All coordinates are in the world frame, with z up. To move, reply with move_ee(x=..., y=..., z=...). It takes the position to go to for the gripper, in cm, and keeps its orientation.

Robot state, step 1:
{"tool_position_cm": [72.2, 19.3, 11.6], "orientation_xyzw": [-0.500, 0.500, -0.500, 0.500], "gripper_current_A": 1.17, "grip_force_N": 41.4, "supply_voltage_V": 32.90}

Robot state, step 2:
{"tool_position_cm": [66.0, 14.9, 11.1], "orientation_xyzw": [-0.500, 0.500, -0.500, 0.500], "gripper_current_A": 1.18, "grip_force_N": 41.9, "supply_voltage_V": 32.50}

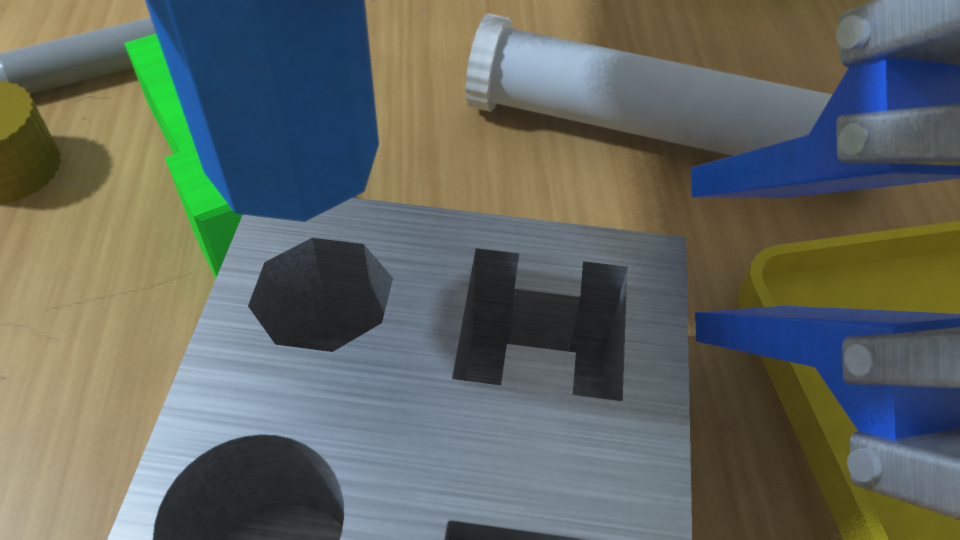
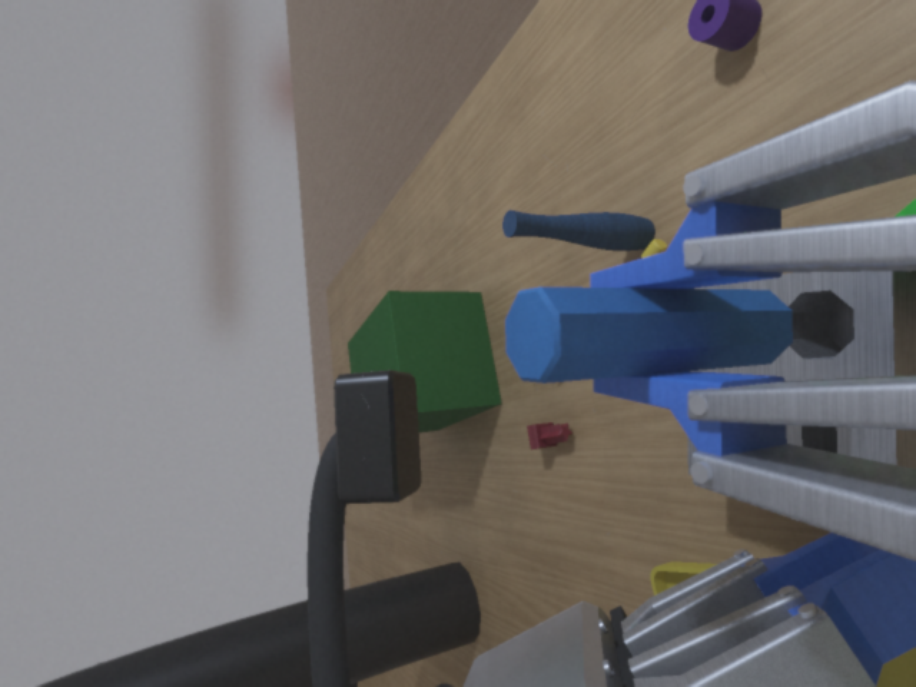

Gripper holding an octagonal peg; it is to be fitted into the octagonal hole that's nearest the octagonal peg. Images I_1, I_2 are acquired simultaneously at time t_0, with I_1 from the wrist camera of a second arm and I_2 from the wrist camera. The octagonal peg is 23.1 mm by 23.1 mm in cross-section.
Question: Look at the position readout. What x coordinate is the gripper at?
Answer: 66.0
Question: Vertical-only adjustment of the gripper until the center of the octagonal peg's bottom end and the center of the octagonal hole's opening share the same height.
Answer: move_ee(x=66.0, y=14.9, z=8.0)
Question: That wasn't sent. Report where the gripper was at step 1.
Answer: [72.2, 19.3, 11.6]
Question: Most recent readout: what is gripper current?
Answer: 1.18 A
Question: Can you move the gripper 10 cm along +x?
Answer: move_ee(x=76.0, y=14.9, z=11.1)
